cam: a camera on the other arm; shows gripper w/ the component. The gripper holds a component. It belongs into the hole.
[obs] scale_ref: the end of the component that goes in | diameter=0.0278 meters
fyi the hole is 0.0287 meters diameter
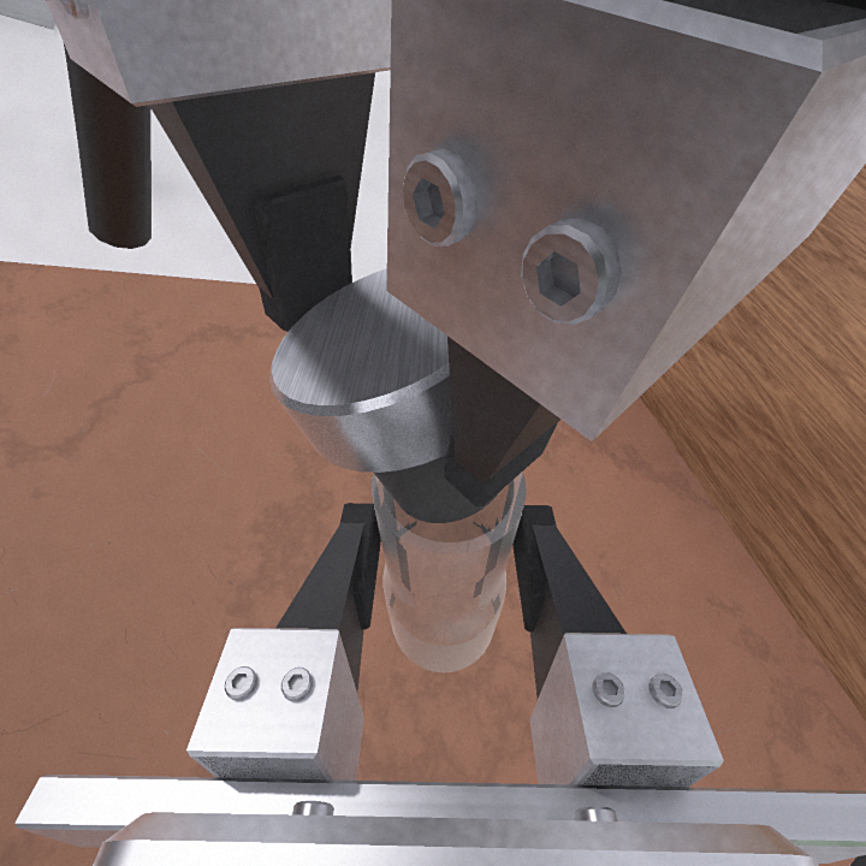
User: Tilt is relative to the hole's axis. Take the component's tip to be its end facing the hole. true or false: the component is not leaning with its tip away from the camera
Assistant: true
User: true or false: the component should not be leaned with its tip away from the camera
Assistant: false
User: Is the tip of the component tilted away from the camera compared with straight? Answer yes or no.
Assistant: no
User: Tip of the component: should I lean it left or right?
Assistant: Left.
